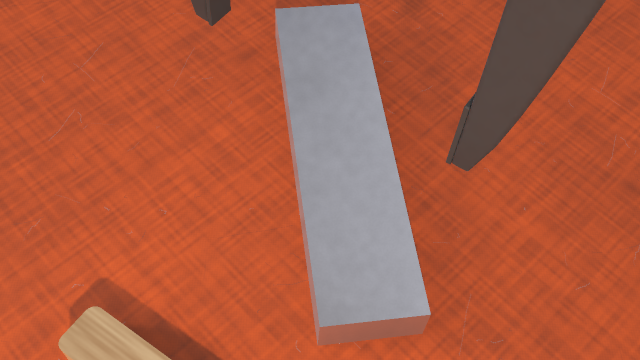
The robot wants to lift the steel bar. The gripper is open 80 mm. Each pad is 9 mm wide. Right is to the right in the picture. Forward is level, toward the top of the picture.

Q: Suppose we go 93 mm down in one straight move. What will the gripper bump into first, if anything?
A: The steel bar
